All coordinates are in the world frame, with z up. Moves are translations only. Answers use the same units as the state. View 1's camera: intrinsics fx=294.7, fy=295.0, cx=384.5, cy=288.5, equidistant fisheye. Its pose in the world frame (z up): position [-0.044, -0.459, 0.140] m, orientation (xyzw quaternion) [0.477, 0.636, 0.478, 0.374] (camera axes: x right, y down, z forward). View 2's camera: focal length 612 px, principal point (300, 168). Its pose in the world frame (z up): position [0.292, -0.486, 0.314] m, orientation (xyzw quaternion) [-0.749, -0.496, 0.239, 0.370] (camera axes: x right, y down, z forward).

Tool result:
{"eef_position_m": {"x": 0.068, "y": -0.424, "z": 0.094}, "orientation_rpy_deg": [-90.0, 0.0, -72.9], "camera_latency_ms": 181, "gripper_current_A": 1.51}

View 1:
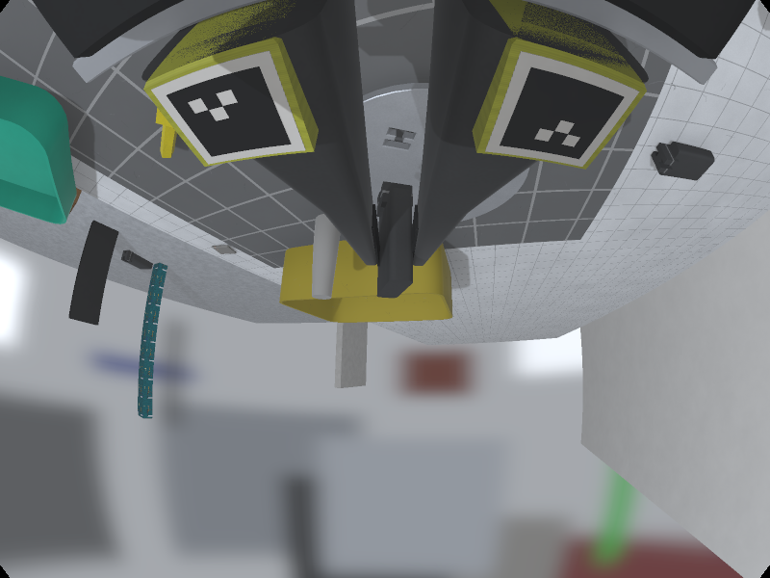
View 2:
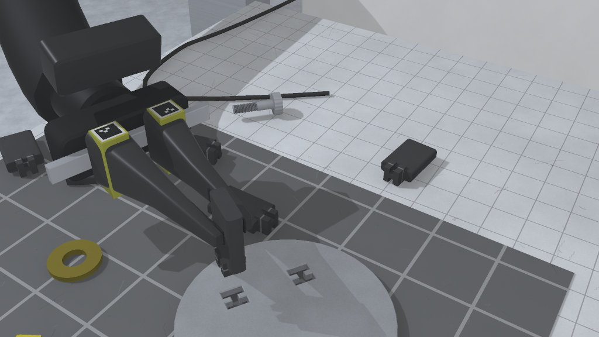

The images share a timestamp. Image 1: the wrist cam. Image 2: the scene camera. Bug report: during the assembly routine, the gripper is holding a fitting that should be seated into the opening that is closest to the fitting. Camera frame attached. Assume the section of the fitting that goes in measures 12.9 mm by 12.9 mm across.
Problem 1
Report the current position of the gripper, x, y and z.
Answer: {"x": 0.068, "y": -0.424, "z": 0.094}
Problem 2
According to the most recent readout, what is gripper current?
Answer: 1.51 A
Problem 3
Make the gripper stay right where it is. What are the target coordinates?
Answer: {"x": 0.068, "y": -0.424, "z": 0.094}
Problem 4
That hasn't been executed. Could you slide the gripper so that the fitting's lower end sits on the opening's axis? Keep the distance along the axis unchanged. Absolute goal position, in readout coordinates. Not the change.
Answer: {"x": 0.065, "y": -0.422, "z": 0.094}
